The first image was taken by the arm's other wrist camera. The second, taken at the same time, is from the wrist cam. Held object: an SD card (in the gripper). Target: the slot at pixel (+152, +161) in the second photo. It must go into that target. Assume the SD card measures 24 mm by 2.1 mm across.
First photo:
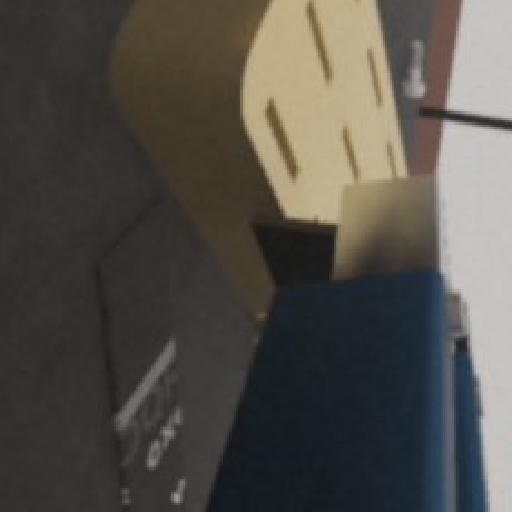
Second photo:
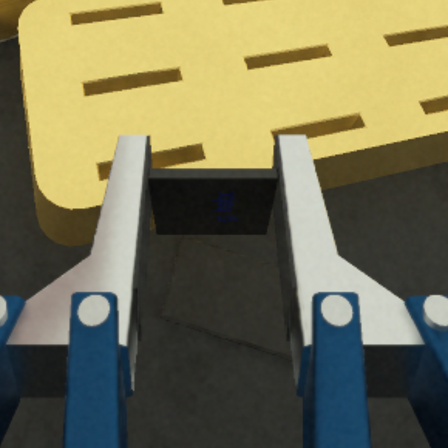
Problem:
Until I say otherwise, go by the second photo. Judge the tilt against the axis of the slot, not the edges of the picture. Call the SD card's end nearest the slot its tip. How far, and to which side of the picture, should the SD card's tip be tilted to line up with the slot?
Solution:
8° to the left

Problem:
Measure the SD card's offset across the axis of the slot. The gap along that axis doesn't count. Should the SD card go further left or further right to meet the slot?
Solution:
left

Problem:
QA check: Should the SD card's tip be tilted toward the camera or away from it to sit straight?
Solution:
The tip should be tilted 6° toward the camera.

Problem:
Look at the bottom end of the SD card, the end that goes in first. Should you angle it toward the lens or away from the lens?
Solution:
toward

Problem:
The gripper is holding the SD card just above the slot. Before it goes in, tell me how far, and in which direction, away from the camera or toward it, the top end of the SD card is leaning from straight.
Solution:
6 degrees, toward the camera

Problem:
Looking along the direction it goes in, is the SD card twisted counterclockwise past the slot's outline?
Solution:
No.

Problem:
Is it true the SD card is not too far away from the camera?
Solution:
Yes

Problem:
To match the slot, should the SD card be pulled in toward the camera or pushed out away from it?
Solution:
Pushed out

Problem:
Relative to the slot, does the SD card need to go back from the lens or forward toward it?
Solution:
Back from the lens, 11.2 mm.
